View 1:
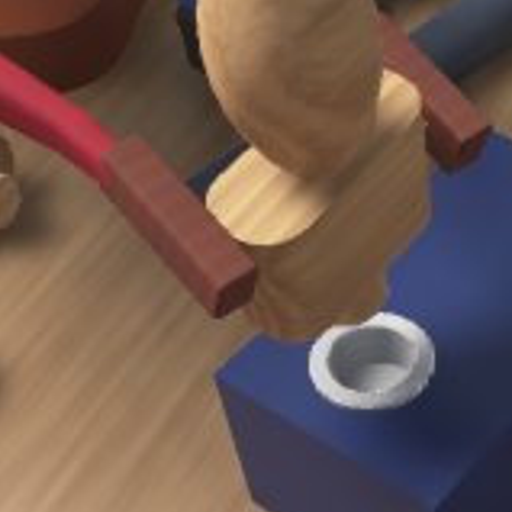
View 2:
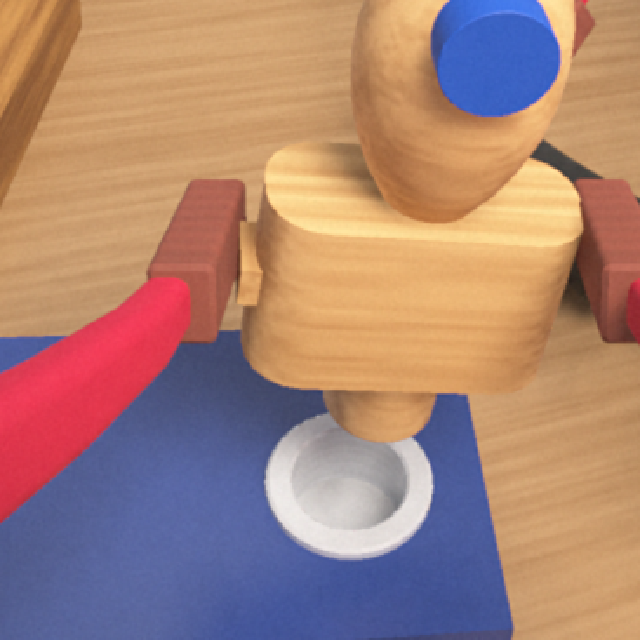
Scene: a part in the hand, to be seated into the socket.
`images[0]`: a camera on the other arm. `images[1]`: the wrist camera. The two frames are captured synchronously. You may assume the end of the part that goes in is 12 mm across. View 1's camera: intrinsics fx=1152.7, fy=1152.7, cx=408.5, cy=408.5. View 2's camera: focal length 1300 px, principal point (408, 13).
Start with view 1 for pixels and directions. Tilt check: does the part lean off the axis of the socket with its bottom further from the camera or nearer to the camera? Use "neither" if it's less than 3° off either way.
Further
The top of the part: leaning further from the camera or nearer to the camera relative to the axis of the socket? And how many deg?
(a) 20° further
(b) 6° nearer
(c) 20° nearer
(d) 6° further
b
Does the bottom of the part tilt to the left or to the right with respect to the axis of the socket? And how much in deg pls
Right, 2°
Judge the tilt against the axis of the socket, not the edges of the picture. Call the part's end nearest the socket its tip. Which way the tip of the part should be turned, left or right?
It should be turned to the left.
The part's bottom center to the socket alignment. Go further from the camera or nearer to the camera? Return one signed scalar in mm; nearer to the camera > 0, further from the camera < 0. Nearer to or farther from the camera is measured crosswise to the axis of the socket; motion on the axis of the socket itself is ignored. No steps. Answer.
0
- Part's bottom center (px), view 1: (346, 295)
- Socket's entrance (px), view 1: (371, 357)
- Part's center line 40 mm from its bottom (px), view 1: (300, 82)
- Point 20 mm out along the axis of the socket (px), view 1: (358, 264)
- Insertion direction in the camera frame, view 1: [0.06, 0.62, 0.78]
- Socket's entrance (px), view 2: (349, 476)
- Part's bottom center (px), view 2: (377, 401)
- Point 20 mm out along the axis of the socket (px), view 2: (361, 359)
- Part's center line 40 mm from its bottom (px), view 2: (449, 101)
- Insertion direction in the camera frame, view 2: [-0.09, 0.83, 0.55]
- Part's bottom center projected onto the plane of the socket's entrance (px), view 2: (367, 485)
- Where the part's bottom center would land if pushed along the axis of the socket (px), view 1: (356, 361)
